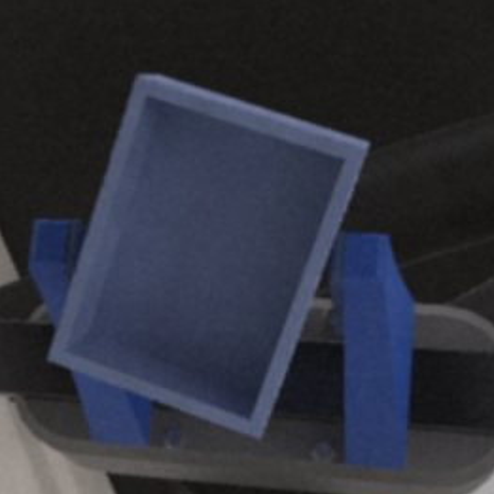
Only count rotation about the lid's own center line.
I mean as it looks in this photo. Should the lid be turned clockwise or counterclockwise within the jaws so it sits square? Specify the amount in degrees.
Counterclockwise, 16 deg

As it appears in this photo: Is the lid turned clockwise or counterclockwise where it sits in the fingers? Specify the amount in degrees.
Clockwise, 16 deg

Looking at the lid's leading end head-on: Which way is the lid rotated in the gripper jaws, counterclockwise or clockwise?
Clockwise

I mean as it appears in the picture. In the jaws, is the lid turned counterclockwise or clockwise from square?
Clockwise
